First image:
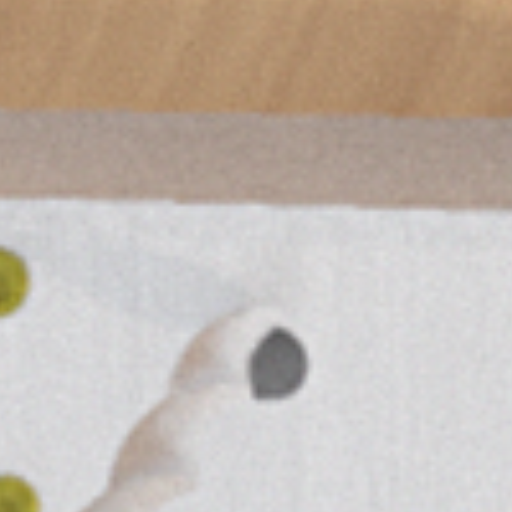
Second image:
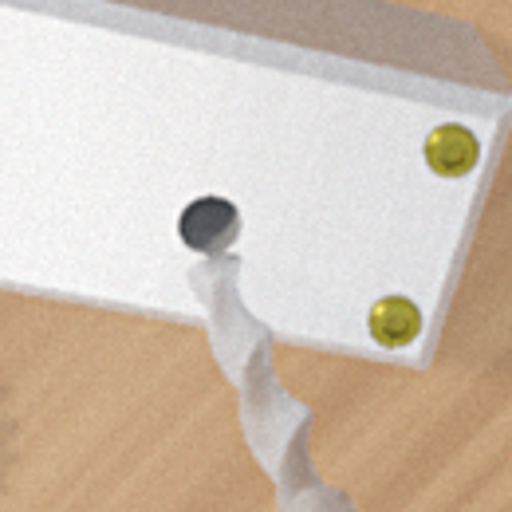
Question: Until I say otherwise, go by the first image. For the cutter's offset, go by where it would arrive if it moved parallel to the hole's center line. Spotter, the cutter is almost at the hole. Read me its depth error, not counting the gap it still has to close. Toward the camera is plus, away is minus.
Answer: +2.8 mm

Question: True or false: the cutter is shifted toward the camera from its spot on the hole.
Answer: True

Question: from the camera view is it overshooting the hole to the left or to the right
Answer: to the left

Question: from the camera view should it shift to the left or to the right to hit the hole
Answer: to the right

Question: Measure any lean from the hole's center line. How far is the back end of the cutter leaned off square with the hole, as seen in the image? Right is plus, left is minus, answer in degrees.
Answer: -5.2°

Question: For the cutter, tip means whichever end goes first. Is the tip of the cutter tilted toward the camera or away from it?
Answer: toward
